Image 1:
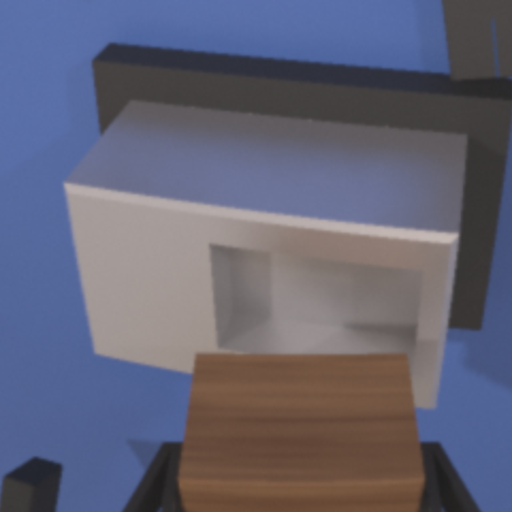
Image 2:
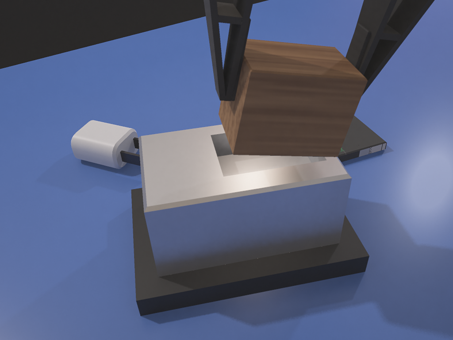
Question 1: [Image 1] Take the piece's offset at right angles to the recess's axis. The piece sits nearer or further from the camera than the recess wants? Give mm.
Further, 10 mm.
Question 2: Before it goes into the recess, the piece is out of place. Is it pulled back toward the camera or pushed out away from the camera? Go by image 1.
Pushed out
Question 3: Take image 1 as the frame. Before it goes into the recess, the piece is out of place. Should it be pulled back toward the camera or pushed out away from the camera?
Pulled back
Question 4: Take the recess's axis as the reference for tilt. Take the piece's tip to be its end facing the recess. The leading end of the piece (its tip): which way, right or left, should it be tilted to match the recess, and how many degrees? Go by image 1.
Right, 12°
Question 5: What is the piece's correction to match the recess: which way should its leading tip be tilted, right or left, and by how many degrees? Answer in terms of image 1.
Right, 12 degrees
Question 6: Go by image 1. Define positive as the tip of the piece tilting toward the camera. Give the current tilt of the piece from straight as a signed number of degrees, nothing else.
-2
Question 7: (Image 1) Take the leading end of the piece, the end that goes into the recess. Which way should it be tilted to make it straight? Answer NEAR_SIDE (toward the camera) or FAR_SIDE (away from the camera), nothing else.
NEAR_SIDE
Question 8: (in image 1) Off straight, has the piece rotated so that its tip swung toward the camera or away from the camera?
Away from the camera
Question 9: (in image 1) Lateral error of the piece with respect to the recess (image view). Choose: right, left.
Right
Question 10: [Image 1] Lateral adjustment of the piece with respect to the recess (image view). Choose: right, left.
Left
